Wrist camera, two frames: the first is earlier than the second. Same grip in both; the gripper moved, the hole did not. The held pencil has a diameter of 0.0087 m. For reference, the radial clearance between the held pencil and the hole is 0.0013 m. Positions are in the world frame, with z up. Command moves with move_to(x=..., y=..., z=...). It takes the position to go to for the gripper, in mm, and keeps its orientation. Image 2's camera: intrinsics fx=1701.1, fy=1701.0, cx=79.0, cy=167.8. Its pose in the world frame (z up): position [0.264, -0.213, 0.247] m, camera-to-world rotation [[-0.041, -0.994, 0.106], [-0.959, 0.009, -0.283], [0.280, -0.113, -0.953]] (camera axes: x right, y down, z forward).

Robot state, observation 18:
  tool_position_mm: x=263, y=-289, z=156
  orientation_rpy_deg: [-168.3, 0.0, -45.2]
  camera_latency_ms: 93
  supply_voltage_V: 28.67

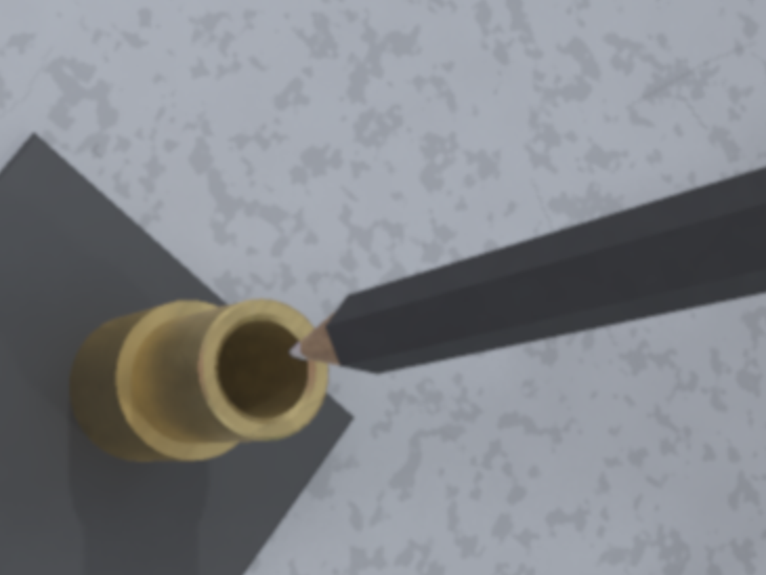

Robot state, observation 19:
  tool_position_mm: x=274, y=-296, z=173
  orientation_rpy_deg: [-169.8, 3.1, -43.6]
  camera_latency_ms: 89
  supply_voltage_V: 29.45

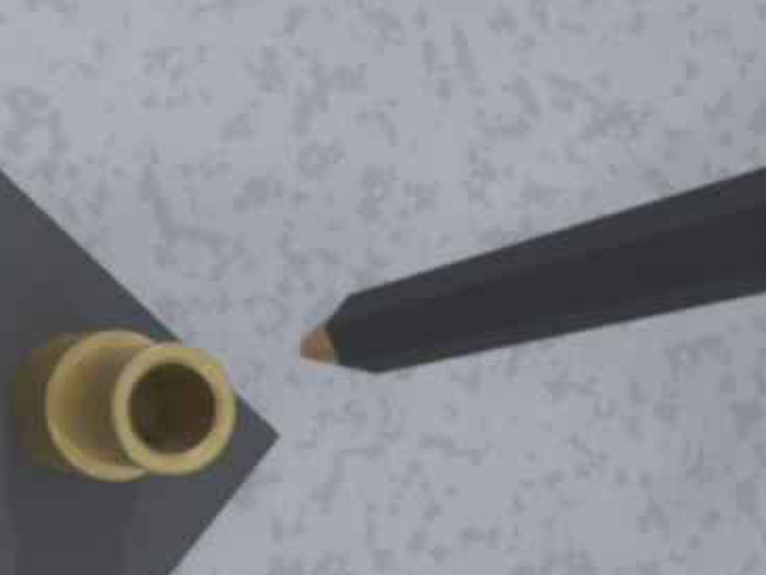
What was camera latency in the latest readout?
89 ms

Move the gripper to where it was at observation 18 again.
move_to(x=263, y=-289, z=156)

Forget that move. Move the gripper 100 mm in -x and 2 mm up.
move_to(x=174, y=-296, z=175)
